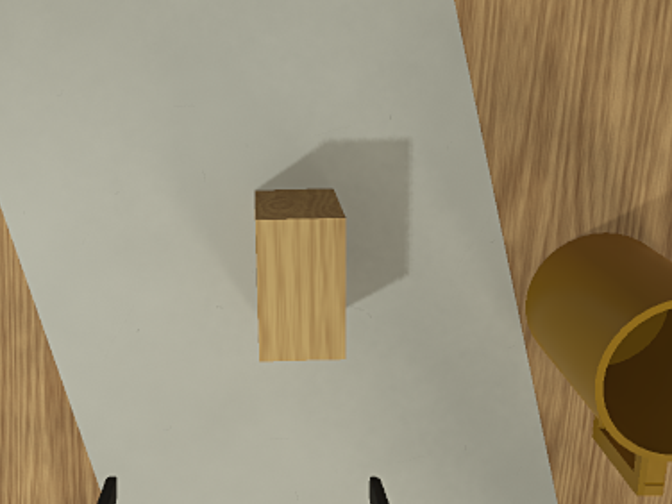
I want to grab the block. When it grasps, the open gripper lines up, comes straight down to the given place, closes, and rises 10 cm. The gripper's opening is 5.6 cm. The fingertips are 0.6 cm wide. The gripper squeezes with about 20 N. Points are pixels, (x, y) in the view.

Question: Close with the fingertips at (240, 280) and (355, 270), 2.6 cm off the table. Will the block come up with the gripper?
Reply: Yes
